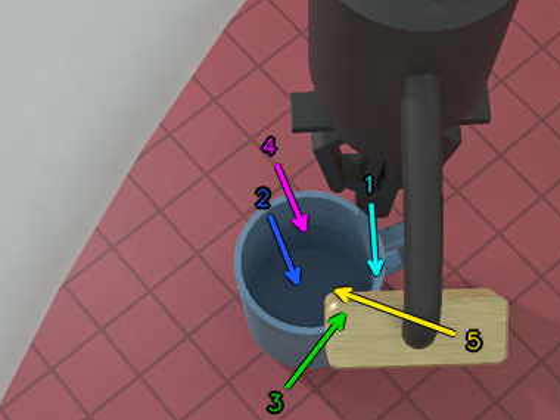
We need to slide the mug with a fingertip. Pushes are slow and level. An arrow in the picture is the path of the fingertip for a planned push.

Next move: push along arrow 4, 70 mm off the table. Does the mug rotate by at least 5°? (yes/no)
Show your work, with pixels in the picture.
The push goes from [277, 165] to [304, 229].
In the picture, it goes mostly down.
The center of mass is at [318, 285]. Projected to the push's height, it's at [319, 266].
The push's line passes through the center of mass.
Pushing down, through the center of mass, slides it with almost no turn.
Answer: no
